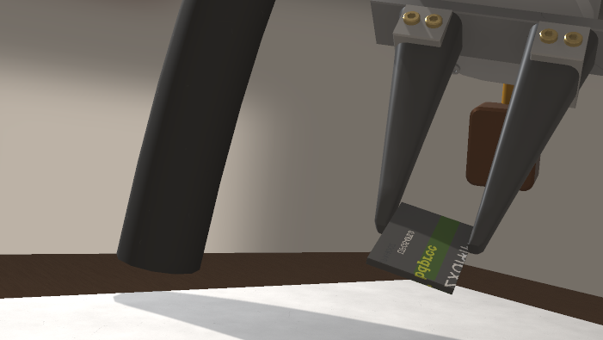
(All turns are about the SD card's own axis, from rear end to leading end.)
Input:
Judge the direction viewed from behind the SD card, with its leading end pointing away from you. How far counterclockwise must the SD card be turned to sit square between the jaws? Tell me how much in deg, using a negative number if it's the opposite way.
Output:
-9
